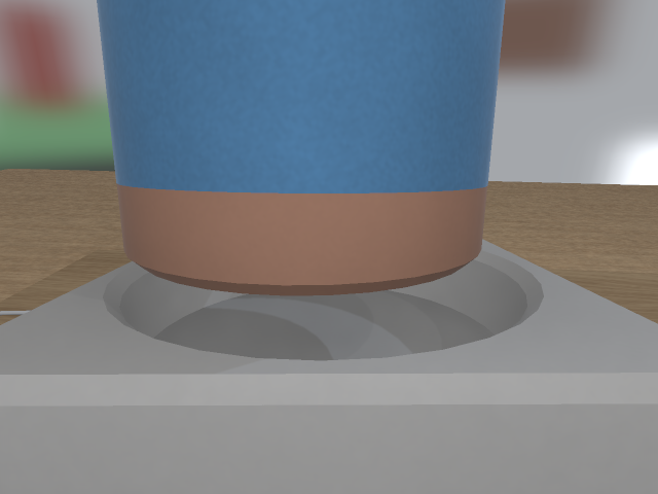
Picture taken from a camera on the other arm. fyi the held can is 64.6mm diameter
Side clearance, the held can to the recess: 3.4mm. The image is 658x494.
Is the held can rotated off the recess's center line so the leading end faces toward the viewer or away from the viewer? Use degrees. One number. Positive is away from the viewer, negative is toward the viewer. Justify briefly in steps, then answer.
If it were straight, the held can would be seen about 78° from end-on
It's seen about 78° from end-on
Its back end leans 78 - 78 = 0°
Answer: 0
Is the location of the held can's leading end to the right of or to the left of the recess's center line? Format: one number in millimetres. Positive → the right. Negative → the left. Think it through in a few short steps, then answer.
Leading end at (307, 244), recess at (325, 264)
Gap along the axis ≈ 3.4 mm
Pushed straight in, it lands at (308, 261)
Its miss has a component of 17.2 px to the left
Scale that way ≈ 5.02 px/mm
Offset = 17.2 / 5.02 = 3.4 mm
Answer: -3.4
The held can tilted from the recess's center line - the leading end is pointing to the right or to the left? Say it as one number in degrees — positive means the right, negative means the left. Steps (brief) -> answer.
Leading end at (307, 244)
30 mm back along its center line: (307, 84)
If it were straight, that would be at (305, 84)
The difference has a component of 1.6 px to the right
At about 5.45 px/mm, that's 1.6 / 5.45 = 0.3 mm
Its back end leans asin(0.3 / 30) = 1° that way, so its leading end points to the left
Answer: -1
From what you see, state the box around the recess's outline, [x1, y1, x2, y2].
[120, 233, 527, 349]
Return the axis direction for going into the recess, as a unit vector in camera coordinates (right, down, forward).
[0.00, 0.98, 0.21]
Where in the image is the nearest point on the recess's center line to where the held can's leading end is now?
(325, 247)
